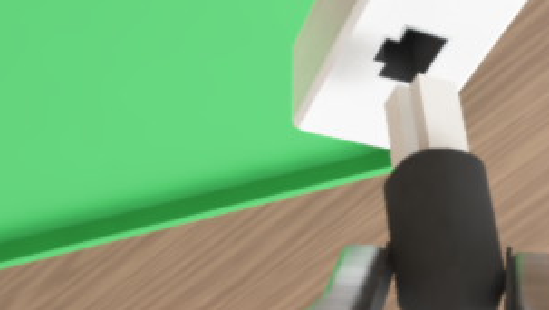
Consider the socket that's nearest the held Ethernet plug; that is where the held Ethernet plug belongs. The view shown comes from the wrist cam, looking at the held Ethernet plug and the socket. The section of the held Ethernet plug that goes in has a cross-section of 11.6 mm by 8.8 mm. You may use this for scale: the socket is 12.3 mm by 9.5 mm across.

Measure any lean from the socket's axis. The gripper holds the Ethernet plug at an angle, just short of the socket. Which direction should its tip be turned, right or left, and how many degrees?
Right, 3 degrees
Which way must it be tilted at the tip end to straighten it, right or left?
right
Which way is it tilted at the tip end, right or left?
left
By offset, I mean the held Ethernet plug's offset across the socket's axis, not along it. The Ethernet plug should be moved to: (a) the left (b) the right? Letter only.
a
